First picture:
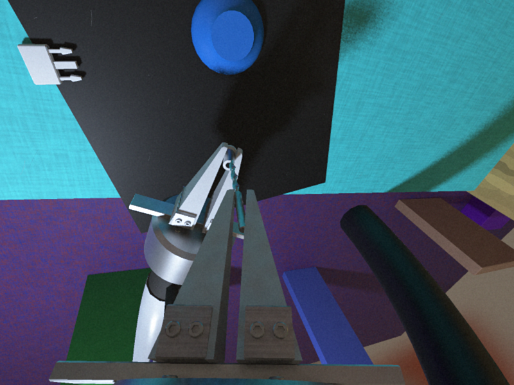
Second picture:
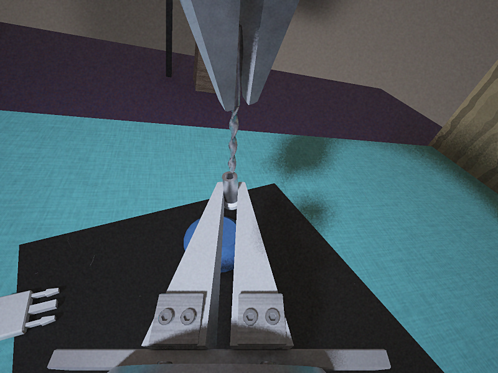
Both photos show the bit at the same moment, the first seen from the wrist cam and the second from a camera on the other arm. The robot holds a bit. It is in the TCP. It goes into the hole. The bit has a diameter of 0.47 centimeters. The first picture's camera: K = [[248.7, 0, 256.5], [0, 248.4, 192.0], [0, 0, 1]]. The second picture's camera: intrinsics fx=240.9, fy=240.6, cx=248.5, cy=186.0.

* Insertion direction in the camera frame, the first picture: [-0.07, -0.59, 0.80]
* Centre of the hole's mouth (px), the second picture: (229, 176)
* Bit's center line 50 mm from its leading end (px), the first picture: (239, 205)
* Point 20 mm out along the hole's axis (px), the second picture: (227, 147)
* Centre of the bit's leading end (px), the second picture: (231, 170)
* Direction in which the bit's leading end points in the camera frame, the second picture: [-0.08, 0.73, 0.68]
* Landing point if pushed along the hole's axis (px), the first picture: (231, 162)
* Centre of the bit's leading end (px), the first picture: (231, 162)
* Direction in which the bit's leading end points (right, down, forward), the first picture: [-0.17, -0.59, 0.79]
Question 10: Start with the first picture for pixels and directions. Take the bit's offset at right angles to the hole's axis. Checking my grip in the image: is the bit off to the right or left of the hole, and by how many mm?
Right, 2.2 mm
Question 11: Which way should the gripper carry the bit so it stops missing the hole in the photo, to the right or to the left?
It should carry it to the left.
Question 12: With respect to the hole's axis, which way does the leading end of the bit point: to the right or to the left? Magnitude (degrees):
Left, 5°
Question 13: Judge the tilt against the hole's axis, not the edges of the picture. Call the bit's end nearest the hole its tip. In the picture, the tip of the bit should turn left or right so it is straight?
right
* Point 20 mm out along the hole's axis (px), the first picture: (228, 180)
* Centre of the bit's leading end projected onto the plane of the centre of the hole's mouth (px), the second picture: (231, 172)
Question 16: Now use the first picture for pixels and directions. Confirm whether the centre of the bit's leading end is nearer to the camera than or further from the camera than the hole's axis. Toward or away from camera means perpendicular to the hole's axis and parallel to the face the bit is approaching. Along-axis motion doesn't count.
Nearer
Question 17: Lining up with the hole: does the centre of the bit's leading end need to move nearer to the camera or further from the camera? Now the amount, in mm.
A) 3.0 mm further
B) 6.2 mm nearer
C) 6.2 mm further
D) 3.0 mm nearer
A
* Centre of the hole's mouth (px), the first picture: (228, 165)
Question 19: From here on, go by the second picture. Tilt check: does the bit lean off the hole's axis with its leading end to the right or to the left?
Left
